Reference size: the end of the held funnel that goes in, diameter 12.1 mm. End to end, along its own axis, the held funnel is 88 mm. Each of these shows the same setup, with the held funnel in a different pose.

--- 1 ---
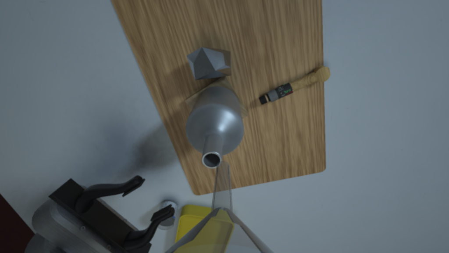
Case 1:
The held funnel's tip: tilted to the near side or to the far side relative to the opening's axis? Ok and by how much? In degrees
far side, 0.1°
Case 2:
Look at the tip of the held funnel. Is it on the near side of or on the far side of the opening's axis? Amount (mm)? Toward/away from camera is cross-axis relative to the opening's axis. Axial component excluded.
near side, 2.8 mm

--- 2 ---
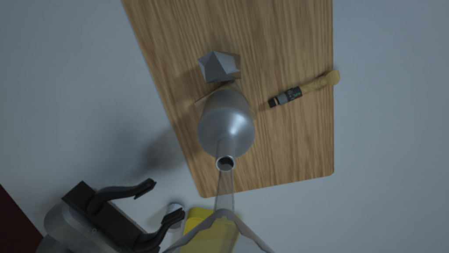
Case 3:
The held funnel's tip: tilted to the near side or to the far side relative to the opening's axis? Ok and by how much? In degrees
far side, 1.9°
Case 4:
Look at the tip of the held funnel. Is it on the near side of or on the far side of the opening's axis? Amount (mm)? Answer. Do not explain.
near side, 1.9 mm

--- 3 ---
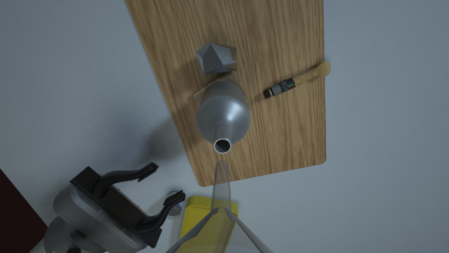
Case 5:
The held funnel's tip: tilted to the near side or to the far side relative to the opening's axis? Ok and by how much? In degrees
0.0°
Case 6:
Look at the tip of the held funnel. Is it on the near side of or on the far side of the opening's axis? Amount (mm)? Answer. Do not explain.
0.0 mm

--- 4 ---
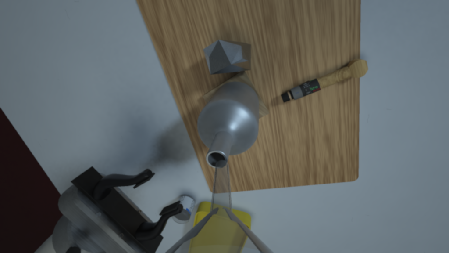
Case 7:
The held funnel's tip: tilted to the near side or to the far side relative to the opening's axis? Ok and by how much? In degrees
far side, 2.9°
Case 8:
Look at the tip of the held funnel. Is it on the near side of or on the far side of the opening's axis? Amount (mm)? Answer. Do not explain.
far side, 2.4 mm

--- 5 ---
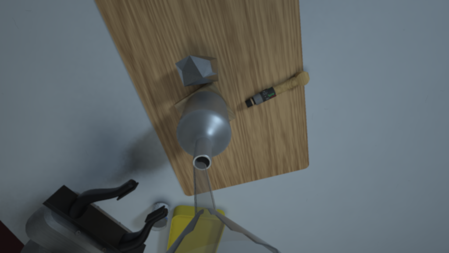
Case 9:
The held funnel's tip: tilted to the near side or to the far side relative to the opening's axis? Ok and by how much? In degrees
far side, 1.4°
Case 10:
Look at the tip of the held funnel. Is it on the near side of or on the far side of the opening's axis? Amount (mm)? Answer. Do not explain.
near side, 11.4 mm

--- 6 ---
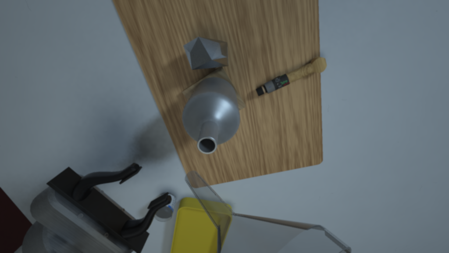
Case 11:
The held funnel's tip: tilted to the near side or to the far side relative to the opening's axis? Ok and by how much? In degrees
far side, 8.8°
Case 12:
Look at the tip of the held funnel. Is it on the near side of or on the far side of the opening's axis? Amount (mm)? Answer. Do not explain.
far side, 8.9 mm
